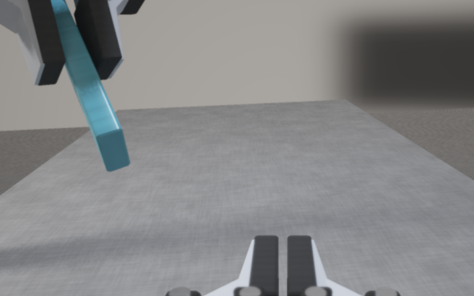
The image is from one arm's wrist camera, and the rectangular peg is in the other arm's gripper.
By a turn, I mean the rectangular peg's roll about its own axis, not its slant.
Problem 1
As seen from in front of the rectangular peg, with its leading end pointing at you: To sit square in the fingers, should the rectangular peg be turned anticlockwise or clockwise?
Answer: clockwise
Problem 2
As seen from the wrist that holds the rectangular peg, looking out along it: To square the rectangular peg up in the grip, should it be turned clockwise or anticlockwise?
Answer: anticlockwise
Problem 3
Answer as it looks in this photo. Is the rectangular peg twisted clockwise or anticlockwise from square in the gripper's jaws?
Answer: anticlockwise
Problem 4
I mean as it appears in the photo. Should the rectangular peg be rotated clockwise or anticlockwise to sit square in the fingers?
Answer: clockwise
